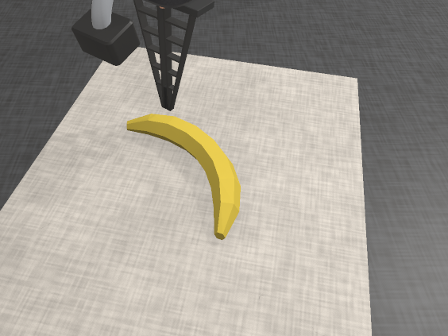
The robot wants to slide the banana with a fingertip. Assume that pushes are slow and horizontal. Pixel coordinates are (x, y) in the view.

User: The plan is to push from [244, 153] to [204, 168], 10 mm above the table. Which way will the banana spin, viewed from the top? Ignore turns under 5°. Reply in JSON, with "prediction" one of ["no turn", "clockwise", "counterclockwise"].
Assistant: {"prediction": "clockwise"}
